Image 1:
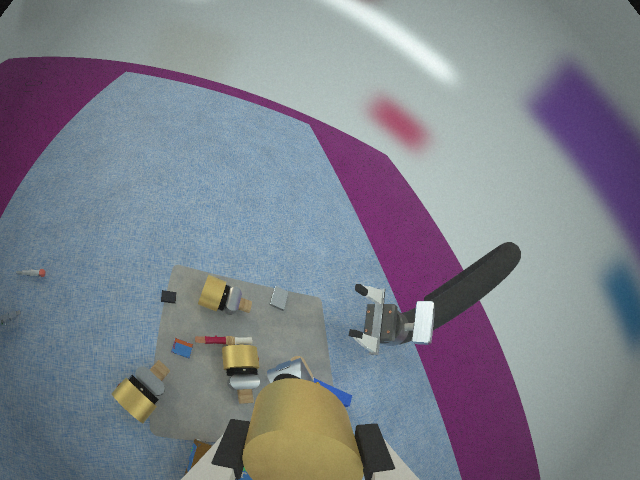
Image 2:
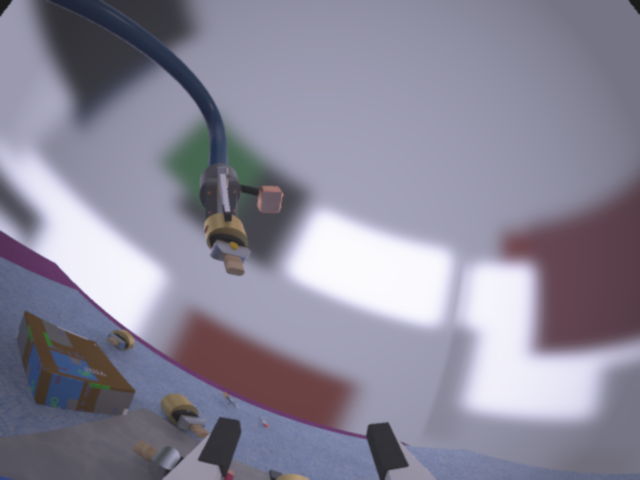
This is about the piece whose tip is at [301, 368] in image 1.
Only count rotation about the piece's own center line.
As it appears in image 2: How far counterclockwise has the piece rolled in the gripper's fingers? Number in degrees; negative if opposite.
-26
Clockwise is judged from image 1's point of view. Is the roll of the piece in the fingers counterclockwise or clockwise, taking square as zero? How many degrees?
counterclockwise, 26°
